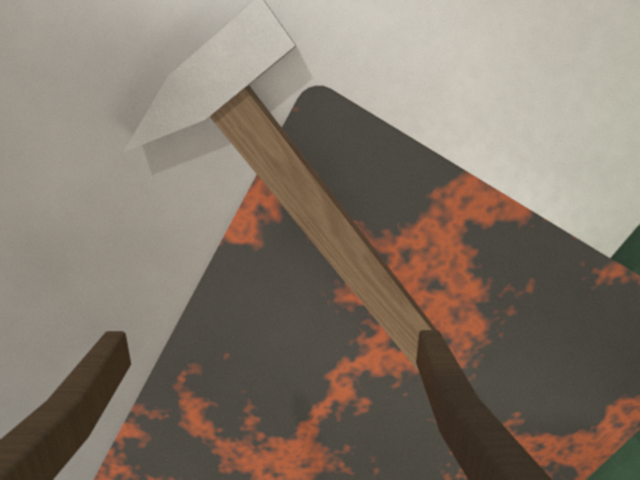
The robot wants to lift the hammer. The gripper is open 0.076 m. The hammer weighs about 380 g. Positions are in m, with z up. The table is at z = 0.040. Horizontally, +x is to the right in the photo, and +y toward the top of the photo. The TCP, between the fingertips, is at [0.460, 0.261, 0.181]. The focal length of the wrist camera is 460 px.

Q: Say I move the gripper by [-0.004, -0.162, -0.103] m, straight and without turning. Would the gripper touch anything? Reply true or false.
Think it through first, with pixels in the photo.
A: Path of the gripper's tip: [273, 348] to [290, 470]
Height above the table: 0.141 m to 0.038 m
Nothing is in the way.
Answer: false

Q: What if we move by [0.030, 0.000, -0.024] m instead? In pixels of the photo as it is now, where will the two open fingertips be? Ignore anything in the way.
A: [254, 301] and [496, 301]

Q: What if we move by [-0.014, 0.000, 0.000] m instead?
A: [76, 349] and [365, 348]
